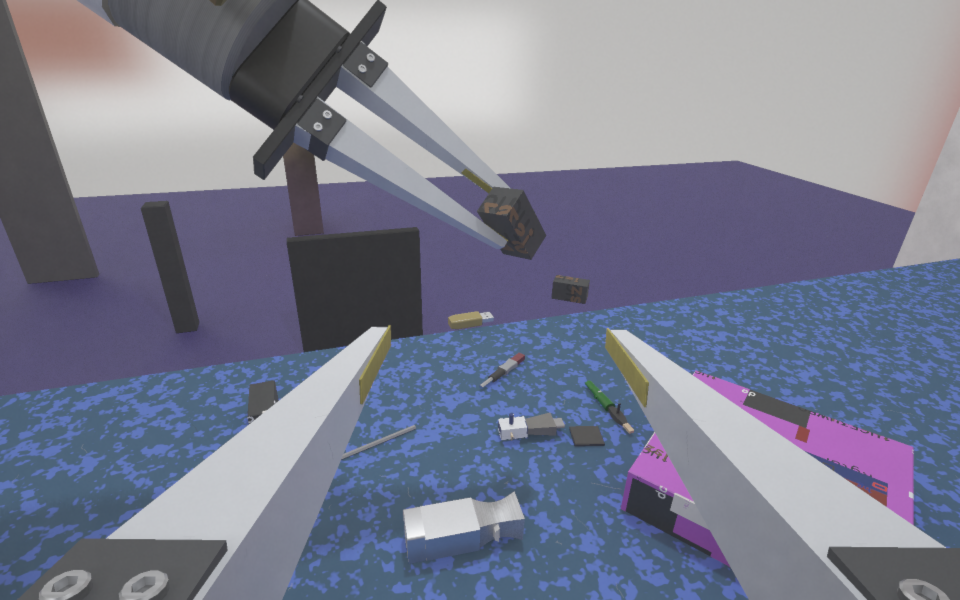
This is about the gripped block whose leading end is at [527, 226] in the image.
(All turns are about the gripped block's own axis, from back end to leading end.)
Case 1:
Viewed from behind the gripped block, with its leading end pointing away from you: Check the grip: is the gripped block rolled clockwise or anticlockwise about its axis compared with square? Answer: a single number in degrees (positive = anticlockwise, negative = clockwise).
3.7

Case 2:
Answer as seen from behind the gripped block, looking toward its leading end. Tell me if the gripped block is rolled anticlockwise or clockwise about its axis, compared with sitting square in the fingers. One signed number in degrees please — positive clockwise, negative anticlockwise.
-3.7

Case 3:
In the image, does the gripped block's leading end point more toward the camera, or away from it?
Toward
